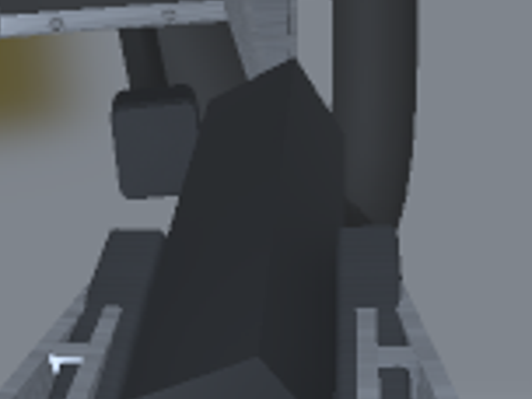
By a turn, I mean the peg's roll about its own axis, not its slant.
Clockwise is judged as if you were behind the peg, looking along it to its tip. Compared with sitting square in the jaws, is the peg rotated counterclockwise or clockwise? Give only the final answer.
counterclockwise
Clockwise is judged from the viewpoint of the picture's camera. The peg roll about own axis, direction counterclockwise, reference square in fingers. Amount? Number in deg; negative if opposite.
27
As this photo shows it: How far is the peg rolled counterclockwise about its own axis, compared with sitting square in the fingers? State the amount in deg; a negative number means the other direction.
27
